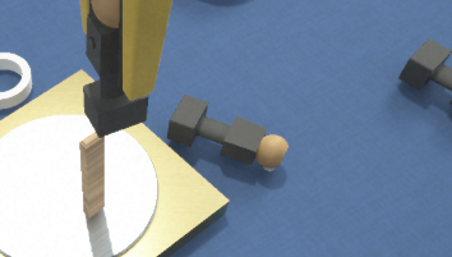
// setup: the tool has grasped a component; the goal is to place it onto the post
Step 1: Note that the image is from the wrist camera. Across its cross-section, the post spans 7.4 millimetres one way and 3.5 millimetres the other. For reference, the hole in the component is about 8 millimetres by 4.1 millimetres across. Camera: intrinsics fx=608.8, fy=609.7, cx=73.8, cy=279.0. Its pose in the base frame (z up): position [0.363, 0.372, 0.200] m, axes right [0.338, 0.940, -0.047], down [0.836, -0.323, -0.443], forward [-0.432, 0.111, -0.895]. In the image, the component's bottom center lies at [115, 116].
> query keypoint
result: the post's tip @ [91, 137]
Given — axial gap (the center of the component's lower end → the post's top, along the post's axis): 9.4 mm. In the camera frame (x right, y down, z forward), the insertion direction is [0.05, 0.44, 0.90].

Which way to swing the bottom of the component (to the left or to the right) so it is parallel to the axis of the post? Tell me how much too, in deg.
0.2 degrees right
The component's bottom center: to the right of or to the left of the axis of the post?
right
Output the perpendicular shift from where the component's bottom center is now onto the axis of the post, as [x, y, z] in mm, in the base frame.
[-2.5, -6.5, 0.0]
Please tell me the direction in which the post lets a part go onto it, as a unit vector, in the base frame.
[0.00, 0.00, -1.00]
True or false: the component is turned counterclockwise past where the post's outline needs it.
False
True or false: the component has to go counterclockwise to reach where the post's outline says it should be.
True.
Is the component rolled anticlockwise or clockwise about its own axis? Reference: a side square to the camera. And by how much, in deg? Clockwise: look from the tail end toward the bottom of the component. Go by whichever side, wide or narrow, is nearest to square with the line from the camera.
25.9 degrees anticlockwise
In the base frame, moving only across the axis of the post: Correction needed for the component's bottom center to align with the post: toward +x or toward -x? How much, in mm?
3 mm -x
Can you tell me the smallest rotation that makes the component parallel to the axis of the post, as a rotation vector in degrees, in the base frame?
[0, 0, 0]
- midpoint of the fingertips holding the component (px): [117, 63]
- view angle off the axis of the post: 39.4 degrees
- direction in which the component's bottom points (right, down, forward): [0.04, 0.44, 0.90]
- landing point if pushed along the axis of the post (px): [114, 137]
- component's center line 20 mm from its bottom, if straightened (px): [116, 63]
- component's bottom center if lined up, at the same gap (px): [91, 116]
